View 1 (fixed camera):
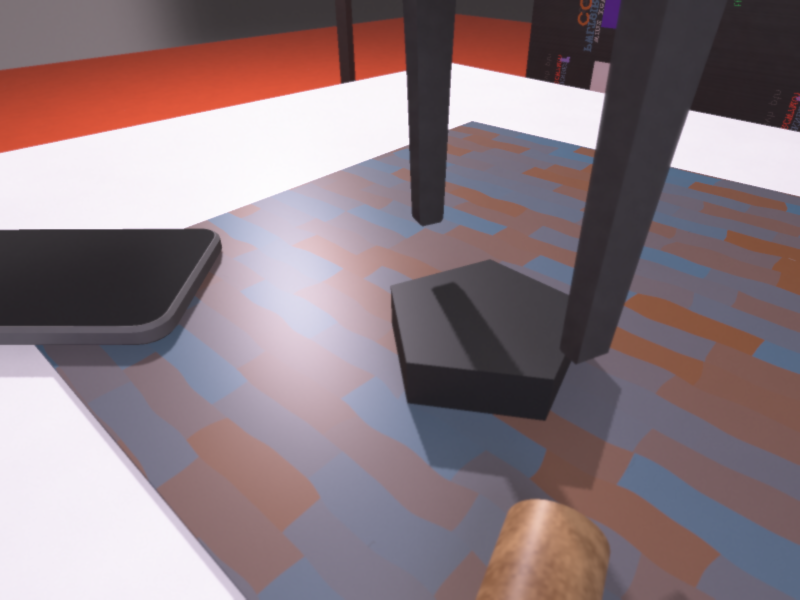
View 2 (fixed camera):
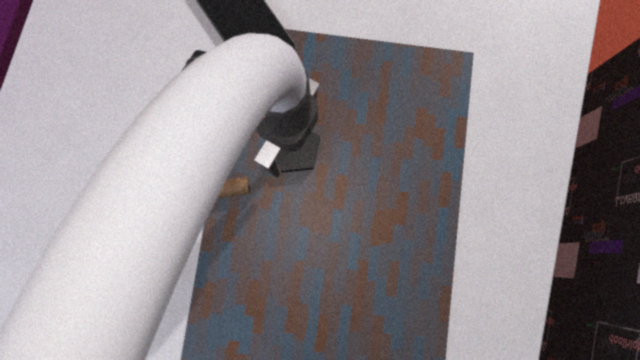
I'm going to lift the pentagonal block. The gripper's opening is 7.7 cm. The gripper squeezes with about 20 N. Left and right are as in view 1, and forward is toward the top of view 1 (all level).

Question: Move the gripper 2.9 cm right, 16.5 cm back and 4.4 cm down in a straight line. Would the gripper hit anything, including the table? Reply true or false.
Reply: true
